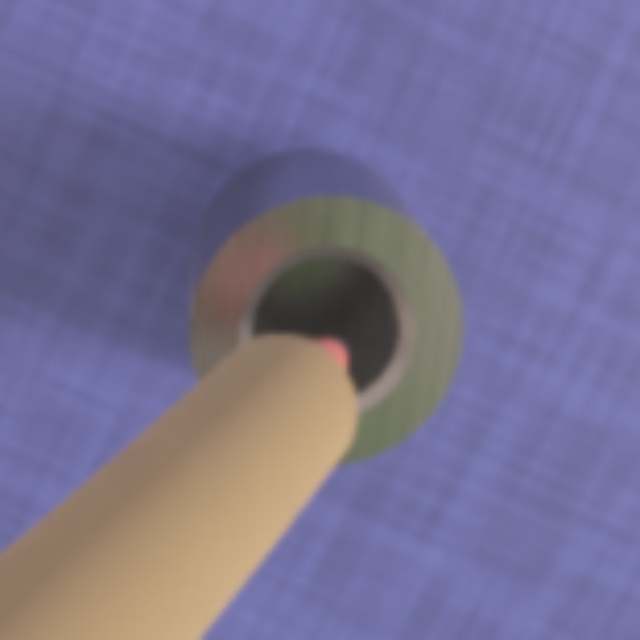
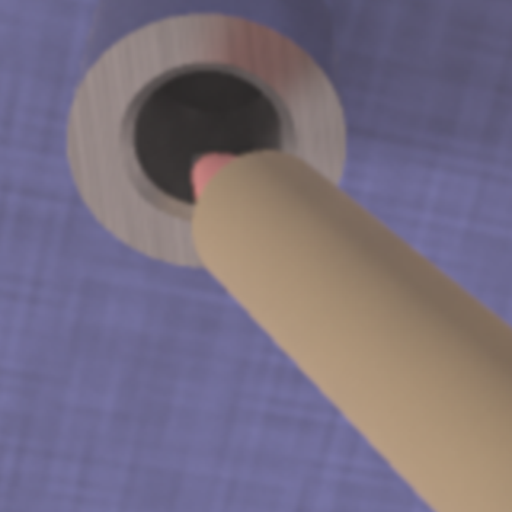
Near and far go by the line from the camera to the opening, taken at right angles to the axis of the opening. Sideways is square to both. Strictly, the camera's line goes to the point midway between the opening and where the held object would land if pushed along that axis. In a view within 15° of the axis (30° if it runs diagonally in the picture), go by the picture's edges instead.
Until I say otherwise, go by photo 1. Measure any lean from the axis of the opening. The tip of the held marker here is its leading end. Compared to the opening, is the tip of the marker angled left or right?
Right.
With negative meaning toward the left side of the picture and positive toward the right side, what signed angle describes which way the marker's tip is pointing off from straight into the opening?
+18°
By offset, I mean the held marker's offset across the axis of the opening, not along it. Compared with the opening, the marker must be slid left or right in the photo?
Left
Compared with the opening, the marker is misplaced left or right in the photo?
Right
